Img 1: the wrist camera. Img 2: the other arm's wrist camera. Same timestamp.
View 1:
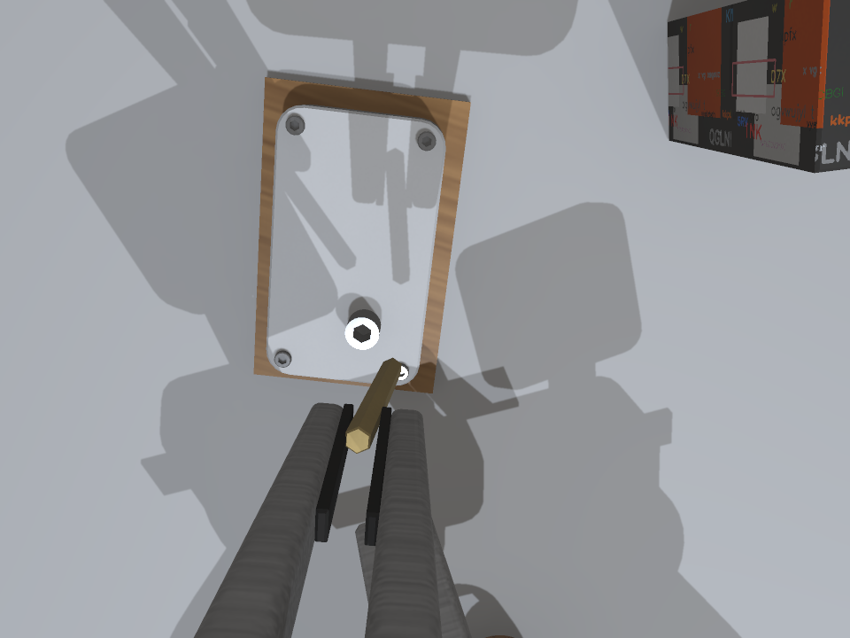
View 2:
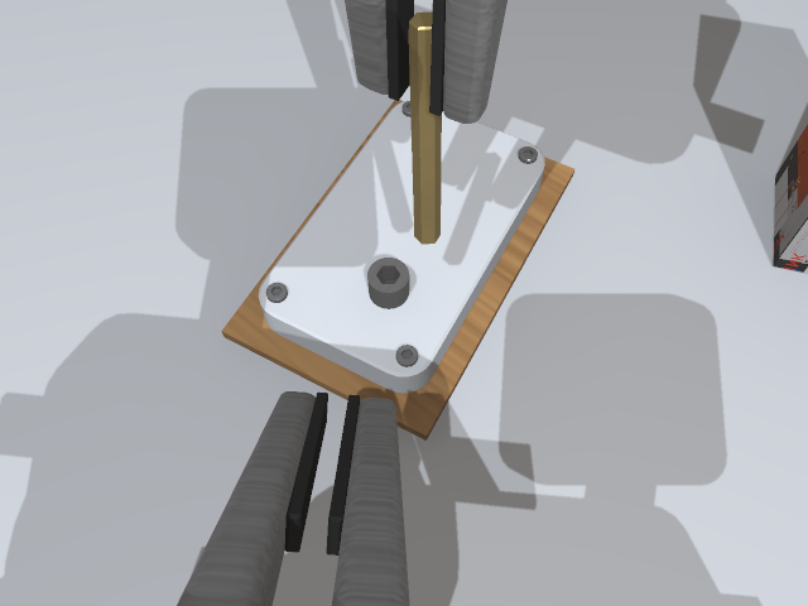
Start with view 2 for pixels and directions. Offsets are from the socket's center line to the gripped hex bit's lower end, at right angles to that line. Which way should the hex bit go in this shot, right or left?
It should go left.

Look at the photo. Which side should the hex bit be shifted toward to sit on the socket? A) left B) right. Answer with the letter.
A

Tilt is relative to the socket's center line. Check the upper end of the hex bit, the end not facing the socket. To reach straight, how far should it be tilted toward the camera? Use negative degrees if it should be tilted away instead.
8.1°

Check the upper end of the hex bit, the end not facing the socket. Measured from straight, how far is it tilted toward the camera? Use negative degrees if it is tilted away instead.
-8.1°

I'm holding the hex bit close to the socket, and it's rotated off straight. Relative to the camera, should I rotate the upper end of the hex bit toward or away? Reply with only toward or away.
toward

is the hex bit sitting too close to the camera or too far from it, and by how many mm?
too close to the camera, 5 mm

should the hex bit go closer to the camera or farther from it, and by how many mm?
farther from the camera, 5 mm
